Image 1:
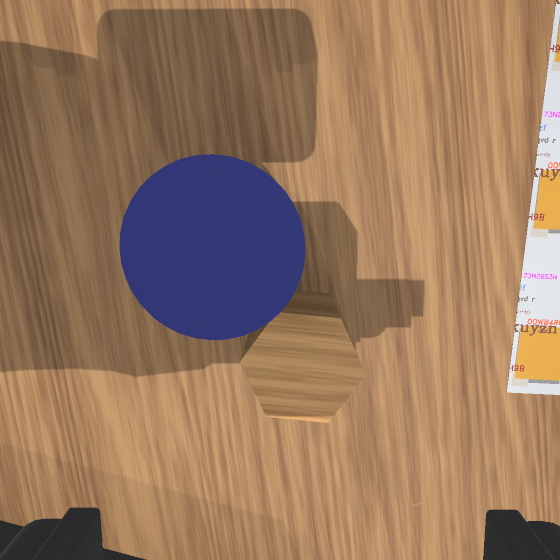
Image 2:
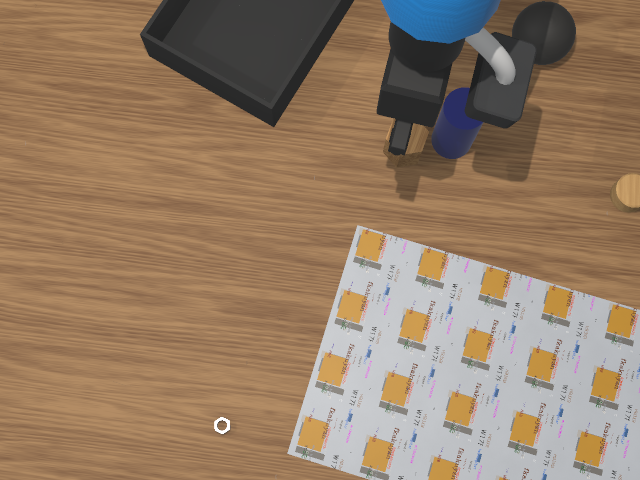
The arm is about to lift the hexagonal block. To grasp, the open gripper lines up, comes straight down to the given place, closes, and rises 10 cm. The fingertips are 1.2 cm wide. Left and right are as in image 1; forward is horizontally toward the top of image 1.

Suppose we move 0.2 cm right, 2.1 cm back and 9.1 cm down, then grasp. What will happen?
The fingers miss it, and close on air.

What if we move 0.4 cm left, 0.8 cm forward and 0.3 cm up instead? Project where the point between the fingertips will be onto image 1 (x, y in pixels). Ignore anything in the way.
(268, 515)
